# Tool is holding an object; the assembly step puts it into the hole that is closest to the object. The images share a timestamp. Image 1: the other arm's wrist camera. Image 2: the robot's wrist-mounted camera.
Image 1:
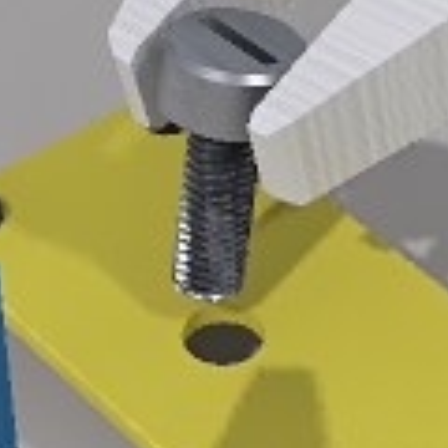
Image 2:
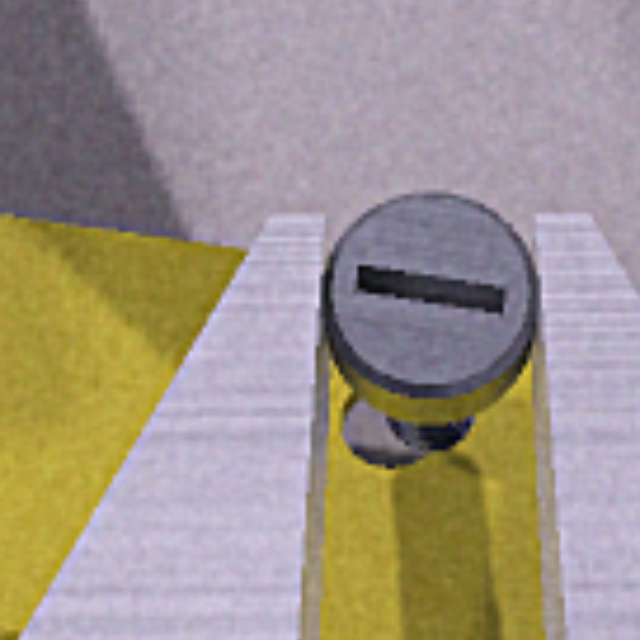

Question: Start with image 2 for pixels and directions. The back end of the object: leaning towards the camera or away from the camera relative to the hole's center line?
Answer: towards
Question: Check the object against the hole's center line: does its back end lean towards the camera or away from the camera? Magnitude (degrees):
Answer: towards, 11 degrees
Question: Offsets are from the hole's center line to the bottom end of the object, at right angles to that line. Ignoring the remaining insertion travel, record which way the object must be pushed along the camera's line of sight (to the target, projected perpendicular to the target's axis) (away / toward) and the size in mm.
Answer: Away, 2 mm
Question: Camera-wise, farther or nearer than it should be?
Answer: Nearer
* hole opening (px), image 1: (223, 334)
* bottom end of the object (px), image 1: (206, 281)
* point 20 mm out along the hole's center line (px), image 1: (222, 200)
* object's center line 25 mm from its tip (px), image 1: (232, 83)
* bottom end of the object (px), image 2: (431, 408)
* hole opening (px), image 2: (392, 420)
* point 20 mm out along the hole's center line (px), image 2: (383, 304)
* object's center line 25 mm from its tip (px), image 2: (430, 312)
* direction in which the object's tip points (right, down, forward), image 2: [-0.03, 0.36, 0.93]
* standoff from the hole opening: 0.5 cm
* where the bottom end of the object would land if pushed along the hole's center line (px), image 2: (432, 434)
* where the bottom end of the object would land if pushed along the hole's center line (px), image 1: (207, 312)
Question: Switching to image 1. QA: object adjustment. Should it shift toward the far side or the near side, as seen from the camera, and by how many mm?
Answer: Near side, 3 mm
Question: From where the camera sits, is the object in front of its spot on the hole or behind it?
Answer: behind
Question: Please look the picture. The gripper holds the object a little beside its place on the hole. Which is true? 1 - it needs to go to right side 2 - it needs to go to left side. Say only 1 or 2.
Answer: 1
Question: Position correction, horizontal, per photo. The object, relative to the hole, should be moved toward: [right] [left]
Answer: Right
